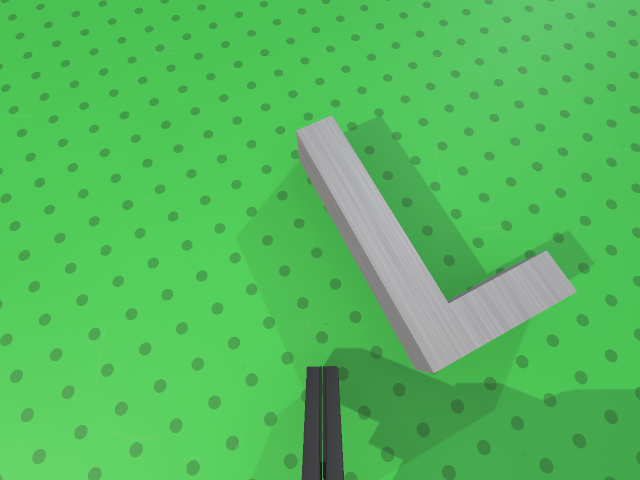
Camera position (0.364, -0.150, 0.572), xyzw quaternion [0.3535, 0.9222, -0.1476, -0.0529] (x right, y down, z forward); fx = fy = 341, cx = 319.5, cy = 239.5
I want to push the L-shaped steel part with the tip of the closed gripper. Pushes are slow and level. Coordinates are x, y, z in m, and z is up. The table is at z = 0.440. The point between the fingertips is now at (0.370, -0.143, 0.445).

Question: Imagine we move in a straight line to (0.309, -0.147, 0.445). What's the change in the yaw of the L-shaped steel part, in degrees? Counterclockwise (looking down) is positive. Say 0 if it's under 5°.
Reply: 27
